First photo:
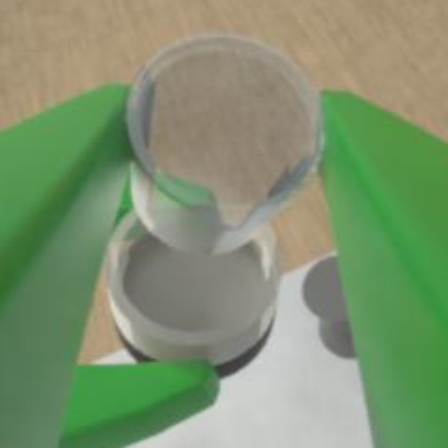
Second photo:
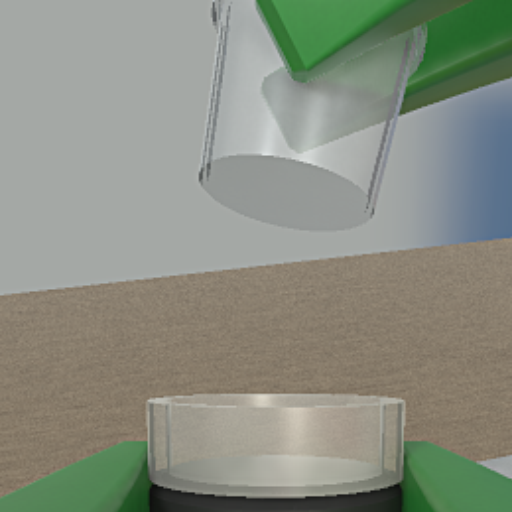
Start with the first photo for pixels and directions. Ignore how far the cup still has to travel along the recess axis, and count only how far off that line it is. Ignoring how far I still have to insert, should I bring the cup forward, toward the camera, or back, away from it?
I should bring it back.

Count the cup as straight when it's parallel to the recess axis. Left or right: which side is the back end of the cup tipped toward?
Right

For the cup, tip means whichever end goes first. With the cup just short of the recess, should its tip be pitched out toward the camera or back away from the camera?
Out toward the camera

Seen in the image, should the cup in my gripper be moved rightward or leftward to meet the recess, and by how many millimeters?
Leftward, 2.1 mm

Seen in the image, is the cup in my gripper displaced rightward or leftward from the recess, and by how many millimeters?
Rightward, 2.1 mm

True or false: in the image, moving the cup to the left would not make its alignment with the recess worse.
True
